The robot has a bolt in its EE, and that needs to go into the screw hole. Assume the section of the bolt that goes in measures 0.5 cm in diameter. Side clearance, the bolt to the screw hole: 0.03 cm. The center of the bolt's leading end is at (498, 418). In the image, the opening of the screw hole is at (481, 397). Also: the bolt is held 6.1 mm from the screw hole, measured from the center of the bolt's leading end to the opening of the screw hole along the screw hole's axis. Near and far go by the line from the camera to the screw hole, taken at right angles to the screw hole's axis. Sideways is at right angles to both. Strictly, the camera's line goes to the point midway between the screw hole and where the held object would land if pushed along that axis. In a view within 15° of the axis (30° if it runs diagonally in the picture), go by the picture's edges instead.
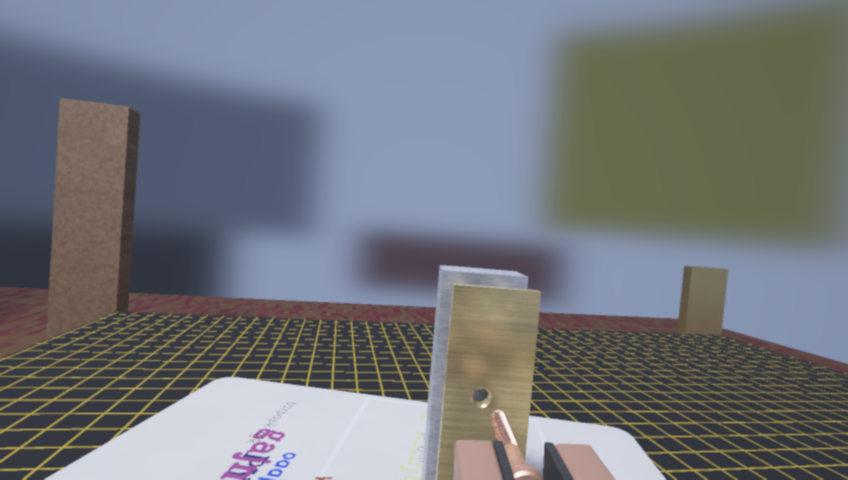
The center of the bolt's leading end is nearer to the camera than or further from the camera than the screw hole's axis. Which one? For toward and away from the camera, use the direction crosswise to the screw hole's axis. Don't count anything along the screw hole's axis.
Further

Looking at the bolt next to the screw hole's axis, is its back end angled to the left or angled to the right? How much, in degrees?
Left, 2°

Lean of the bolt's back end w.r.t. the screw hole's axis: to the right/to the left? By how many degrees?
Left, 2°

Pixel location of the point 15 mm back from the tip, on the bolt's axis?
(508, 444)

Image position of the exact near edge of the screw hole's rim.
(477, 389)

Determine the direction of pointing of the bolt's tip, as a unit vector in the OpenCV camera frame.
[0.01, -0.03, 1.00]

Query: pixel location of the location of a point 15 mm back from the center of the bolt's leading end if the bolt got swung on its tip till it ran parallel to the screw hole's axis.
(510, 444)

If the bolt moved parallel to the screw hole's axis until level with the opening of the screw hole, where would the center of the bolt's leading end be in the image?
(494, 409)
